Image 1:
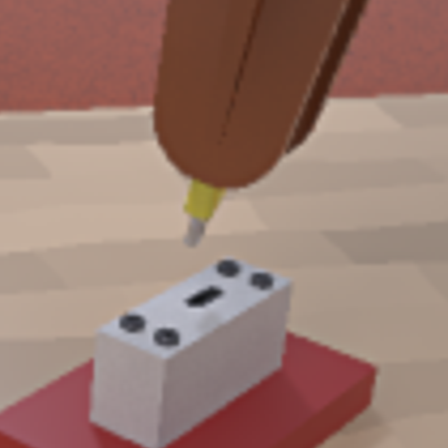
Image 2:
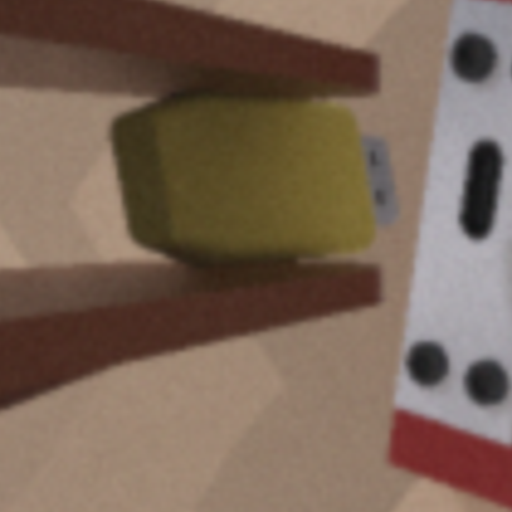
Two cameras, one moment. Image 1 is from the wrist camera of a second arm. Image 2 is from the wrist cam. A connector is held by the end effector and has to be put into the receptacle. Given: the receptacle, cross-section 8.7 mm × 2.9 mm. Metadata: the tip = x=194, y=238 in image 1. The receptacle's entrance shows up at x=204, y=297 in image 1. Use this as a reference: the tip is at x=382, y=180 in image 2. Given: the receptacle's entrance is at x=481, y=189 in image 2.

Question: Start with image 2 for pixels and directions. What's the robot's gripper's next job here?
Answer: Tilt the connector's rear end 9° to the far side, pivoting on its tip. Twist it 21° clockwise, as seen from its rear end. Shift the connector 0.8 mm toward the bottom of the picture and 3.6 mm to the near side. Then slide it straight in.
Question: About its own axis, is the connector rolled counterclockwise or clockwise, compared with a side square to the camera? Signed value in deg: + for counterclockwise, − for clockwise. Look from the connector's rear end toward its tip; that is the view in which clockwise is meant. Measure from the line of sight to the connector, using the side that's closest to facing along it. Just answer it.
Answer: 10
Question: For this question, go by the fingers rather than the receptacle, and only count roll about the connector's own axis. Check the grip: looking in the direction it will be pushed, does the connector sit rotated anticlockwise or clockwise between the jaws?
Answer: It sits rotated anticlockwise between the jaws.
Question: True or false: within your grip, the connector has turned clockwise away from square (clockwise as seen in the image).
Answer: False
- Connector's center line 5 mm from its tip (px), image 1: x=200, y=214
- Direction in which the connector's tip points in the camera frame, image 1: [-0.17, 0.82, 0.54]
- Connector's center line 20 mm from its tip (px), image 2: x=256, y=180
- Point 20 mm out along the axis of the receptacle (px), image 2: x=346, y=189
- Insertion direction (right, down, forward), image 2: [0.51, -0.12, 0.85]
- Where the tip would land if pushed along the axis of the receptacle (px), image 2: x=451, y=181
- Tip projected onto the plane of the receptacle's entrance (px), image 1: x=188, y=290
